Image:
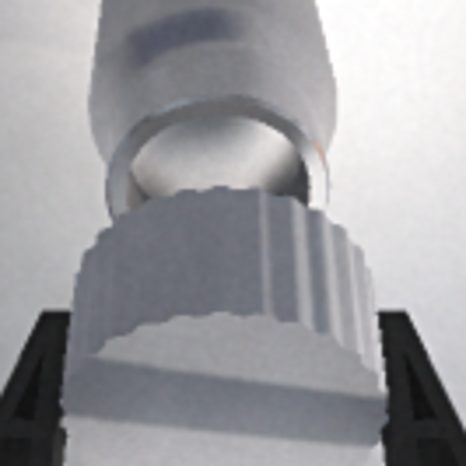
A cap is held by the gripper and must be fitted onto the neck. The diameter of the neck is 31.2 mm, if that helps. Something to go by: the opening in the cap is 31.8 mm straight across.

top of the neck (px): (218, 194)
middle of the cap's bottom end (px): (224, 298)
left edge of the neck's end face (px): (110, 200)
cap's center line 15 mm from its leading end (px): (224, 396)
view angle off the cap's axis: 47°
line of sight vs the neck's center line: 35°
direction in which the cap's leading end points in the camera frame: [0.00, -0.65, 0.76]
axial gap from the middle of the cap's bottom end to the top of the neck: 24 mm
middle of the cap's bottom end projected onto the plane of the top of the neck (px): (218, 185)
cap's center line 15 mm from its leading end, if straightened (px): (229, 385)
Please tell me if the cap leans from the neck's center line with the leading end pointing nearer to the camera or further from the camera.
nearer
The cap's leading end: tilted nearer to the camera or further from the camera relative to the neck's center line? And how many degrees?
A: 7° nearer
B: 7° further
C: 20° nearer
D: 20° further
A
